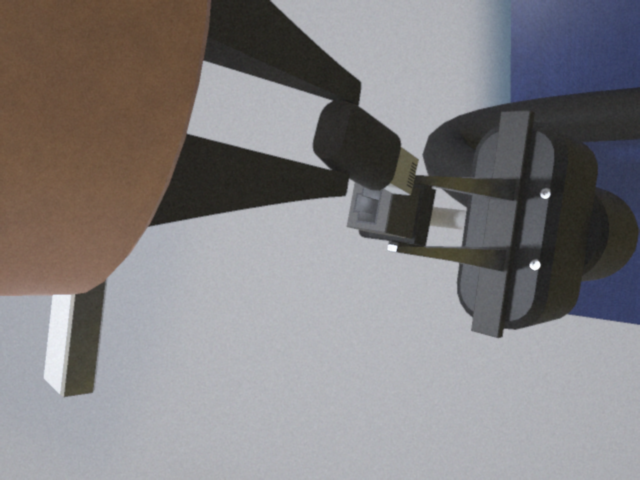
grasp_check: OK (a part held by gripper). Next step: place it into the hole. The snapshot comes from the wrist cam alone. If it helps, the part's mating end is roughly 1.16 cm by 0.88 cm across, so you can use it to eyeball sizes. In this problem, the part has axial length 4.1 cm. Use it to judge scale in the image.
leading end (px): (406, 176)
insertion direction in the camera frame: [0.66, 0.12, 0.74]
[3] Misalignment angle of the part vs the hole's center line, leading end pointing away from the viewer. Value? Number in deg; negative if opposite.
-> 2
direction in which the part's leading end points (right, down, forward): [0.60, 0.21, 0.77]
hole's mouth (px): (369, 204)
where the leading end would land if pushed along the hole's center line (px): (410, 178)
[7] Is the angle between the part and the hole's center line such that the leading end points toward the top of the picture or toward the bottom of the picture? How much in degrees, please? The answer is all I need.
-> down, 6°
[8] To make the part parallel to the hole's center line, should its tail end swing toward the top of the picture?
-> no
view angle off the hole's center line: 38°
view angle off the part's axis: 34°
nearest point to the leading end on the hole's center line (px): (364, 202)
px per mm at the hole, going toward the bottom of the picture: 3.0
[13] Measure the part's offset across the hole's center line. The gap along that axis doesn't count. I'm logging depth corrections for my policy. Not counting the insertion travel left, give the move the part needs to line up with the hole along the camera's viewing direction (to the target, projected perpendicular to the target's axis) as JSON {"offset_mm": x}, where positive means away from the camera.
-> {"offset_mm": 12}
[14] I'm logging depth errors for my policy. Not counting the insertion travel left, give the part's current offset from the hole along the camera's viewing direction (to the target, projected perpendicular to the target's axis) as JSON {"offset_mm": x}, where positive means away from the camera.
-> {"offset_mm": -12}
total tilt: 6°
